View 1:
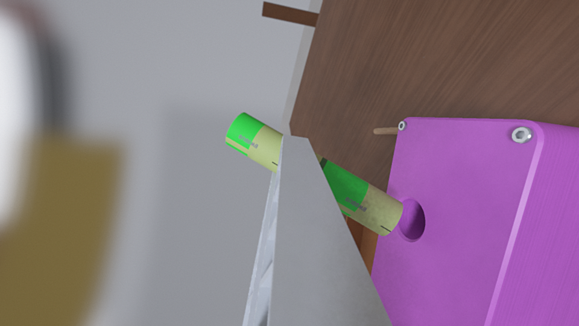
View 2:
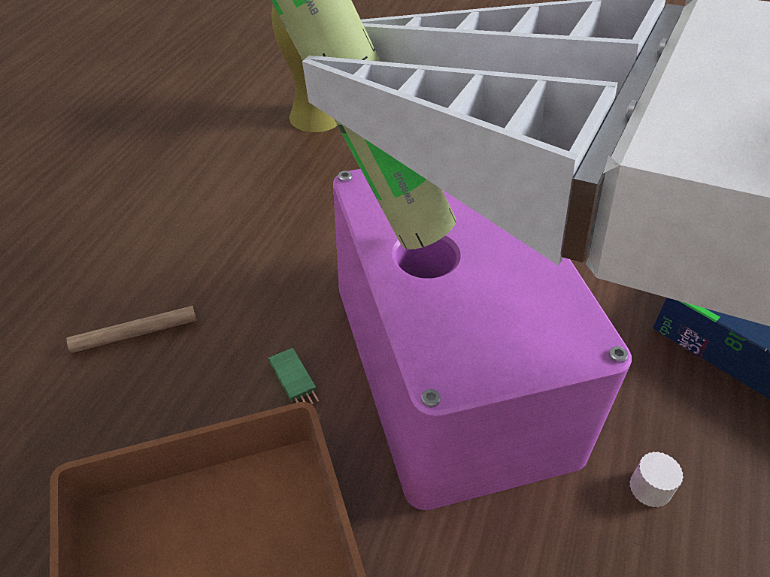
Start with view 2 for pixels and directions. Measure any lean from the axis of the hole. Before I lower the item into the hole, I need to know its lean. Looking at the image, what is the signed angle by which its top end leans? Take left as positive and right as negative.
28.2°

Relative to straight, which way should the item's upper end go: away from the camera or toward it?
Its upper end should go toward the camera.

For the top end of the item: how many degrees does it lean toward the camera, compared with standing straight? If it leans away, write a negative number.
-14.9°
